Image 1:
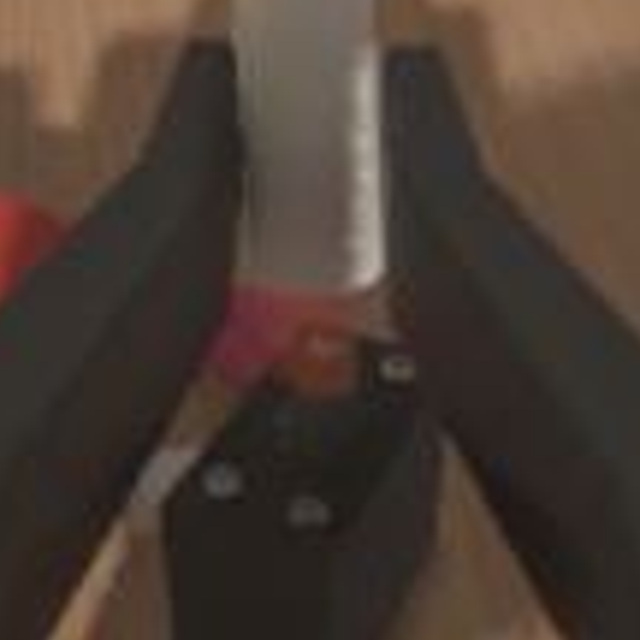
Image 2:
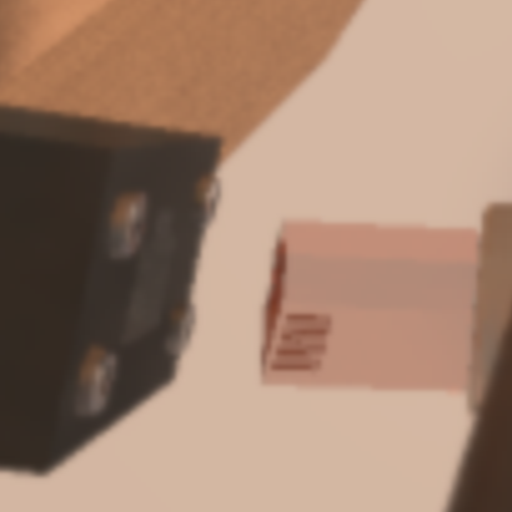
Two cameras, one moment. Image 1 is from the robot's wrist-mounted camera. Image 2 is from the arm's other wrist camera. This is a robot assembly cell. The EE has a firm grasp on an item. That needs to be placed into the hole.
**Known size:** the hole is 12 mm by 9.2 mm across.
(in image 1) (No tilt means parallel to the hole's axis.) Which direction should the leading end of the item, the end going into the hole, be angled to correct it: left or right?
left

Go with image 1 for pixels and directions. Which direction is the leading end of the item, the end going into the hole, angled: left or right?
right

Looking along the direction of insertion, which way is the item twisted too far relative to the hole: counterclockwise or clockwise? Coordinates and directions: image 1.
counterclockwise

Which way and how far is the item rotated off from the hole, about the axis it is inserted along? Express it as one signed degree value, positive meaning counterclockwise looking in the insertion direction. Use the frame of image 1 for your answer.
+24°

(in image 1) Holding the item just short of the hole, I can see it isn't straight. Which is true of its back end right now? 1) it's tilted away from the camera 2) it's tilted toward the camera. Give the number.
1

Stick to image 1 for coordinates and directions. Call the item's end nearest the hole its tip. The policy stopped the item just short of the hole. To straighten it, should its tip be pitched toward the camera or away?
Its tip should be pitched away from the camera.

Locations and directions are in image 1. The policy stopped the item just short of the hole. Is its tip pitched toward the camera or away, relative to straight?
Its tip is pitched toward the camera.
